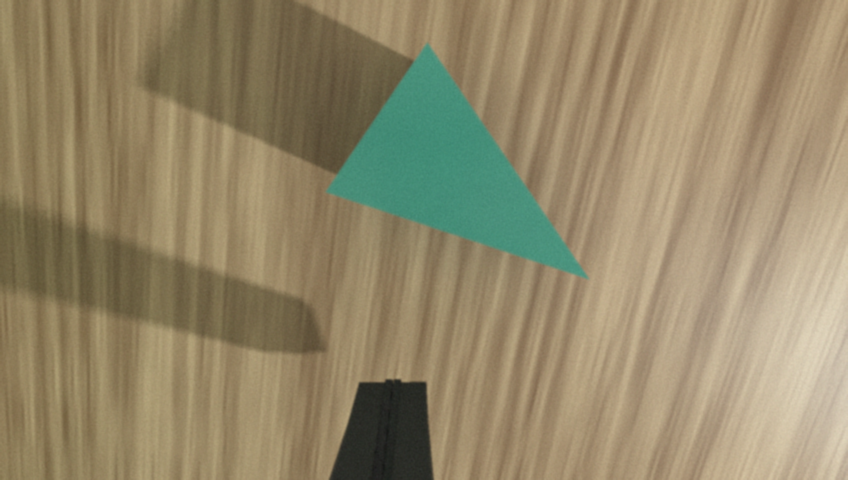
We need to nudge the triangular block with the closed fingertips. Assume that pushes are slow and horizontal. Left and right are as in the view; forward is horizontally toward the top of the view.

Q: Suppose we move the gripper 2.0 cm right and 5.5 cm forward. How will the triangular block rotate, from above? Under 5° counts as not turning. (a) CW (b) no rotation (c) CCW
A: c

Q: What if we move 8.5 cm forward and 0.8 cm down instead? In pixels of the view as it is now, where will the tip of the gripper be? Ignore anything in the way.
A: [391, 62]
